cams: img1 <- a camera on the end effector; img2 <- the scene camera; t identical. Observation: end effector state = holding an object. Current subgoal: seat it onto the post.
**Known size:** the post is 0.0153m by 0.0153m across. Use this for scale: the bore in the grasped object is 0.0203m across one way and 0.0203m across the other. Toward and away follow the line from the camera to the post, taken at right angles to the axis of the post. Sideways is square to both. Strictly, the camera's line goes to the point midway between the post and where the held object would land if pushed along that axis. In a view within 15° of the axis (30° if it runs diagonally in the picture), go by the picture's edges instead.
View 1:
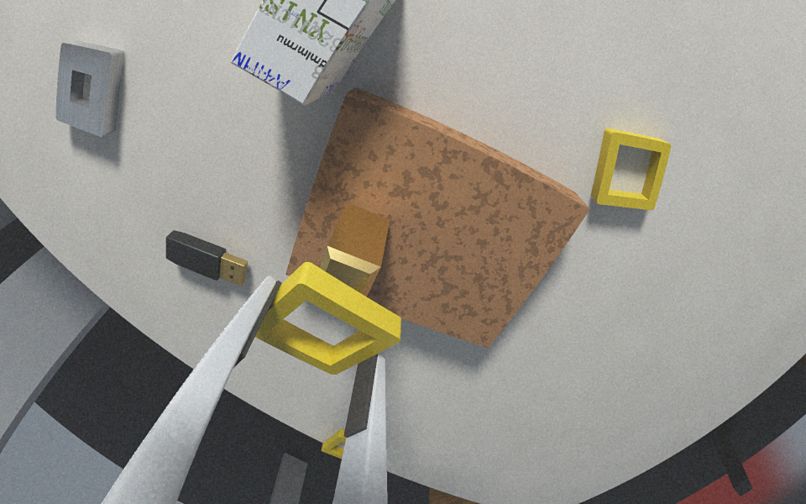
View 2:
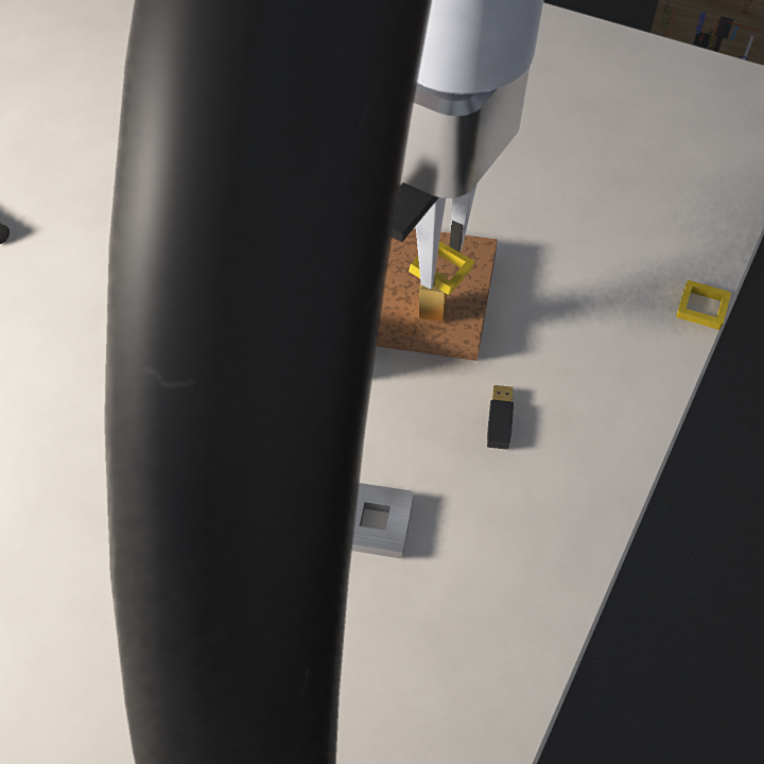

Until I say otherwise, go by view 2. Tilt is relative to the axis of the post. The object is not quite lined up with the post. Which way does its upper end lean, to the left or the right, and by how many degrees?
To the right, 12°
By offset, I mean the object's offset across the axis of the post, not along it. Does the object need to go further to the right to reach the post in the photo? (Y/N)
N
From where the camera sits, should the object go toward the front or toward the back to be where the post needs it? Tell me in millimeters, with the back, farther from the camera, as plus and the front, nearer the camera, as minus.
+3 mm
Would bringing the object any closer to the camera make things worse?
Yes
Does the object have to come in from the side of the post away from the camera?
No
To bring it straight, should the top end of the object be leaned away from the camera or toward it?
Lean it 4 degrees toward the camera.
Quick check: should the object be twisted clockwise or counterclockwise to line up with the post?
counterclockwise
